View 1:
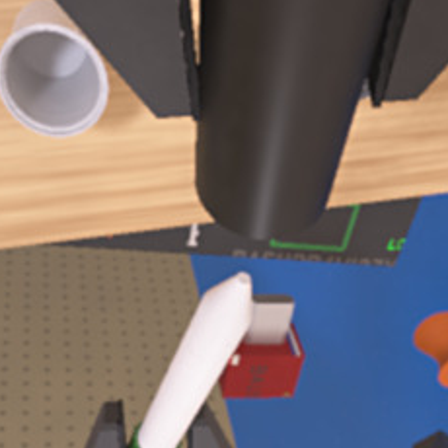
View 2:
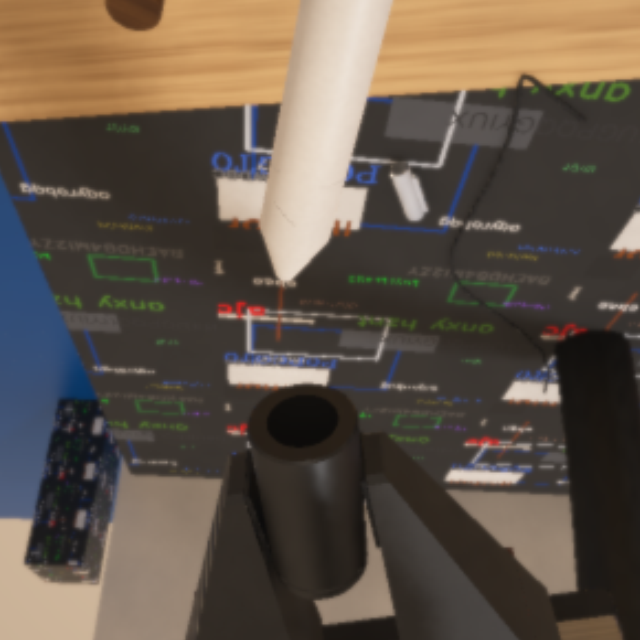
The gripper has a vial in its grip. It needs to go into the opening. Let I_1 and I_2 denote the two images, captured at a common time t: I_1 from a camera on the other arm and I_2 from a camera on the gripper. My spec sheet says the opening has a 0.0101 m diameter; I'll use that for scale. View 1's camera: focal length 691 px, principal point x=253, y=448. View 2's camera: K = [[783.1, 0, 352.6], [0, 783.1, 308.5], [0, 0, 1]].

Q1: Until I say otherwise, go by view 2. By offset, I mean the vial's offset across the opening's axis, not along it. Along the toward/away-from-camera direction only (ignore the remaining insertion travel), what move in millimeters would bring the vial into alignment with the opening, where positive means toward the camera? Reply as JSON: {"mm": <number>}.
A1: {"mm": 2.5}
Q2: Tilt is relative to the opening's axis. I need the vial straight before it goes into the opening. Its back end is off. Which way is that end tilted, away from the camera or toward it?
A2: Toward the camera.
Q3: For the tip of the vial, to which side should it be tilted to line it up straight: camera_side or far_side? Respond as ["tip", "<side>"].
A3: ["tip", "camera_side"]
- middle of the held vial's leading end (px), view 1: x=243, y=278
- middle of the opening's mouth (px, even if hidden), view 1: x=262, y=184
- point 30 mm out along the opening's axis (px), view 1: x=241, y=316
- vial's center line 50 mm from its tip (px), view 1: x=162, y=430
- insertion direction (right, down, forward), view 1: [0.10, -0.33, -0.94]
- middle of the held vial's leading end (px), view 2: x=284, y=275
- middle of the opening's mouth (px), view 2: x=302, y=420
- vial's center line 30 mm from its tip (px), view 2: x=335, y=50
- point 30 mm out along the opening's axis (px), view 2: x=278, y=240
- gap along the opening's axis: 23.2 mm
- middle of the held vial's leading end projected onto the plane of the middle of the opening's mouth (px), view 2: x=302, y=407
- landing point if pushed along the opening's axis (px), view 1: x=261, y=166
